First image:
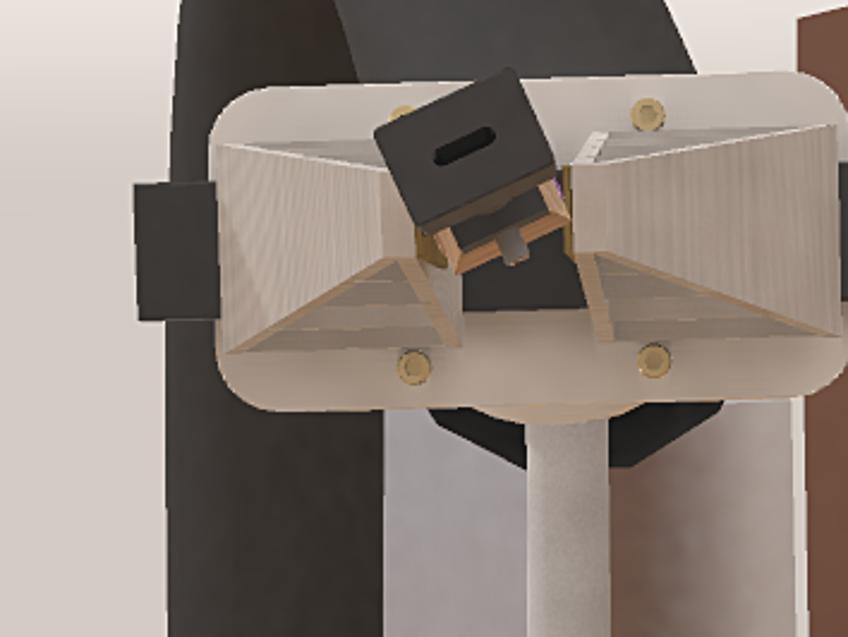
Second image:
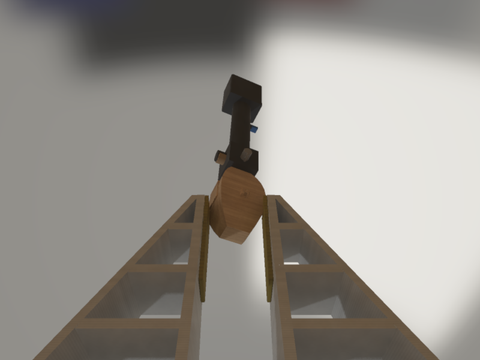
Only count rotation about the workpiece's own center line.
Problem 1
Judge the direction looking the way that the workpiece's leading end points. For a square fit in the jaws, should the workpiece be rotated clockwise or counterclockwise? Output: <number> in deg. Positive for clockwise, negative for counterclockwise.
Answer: -23
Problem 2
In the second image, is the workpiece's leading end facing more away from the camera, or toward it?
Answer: Away
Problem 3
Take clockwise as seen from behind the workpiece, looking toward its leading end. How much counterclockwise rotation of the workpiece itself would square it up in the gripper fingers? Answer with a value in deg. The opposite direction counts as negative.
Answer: 23
